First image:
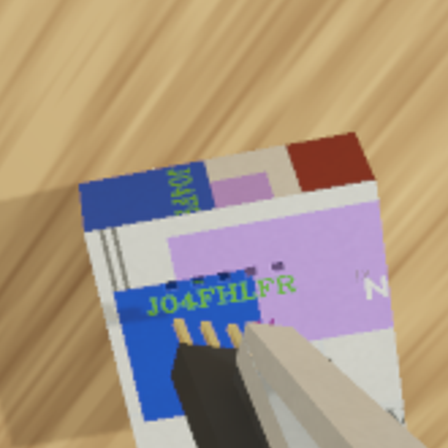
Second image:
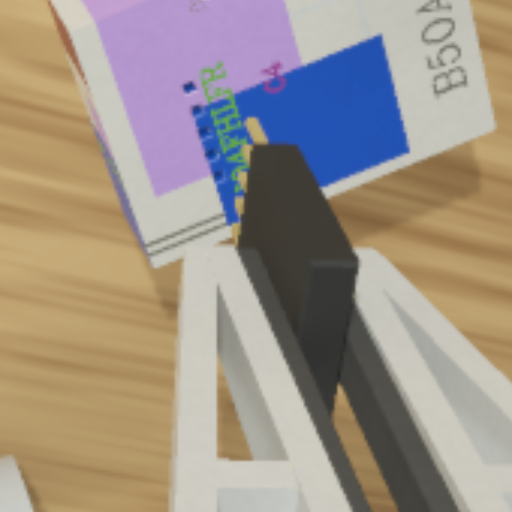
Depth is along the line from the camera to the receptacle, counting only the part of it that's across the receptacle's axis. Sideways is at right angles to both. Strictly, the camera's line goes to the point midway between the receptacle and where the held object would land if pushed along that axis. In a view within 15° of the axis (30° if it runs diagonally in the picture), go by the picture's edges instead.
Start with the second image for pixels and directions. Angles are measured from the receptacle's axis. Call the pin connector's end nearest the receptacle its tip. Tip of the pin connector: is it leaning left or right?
Right.

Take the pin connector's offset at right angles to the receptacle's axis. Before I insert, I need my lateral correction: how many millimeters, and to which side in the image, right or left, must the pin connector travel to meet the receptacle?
1 mm, left

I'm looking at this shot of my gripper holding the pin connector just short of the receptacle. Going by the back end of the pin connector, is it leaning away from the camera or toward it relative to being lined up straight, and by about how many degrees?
Toward the camera, 8°

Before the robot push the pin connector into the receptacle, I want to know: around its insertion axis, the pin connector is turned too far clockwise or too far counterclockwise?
Too far clockwise

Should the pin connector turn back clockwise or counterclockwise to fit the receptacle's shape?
counterclockwise
